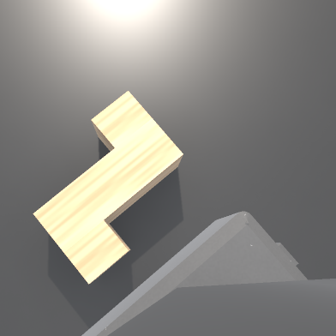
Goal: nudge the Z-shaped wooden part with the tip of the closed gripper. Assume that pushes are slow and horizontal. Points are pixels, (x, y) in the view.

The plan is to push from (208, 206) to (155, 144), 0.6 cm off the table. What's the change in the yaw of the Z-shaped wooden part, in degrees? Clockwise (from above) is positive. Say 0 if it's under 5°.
-31
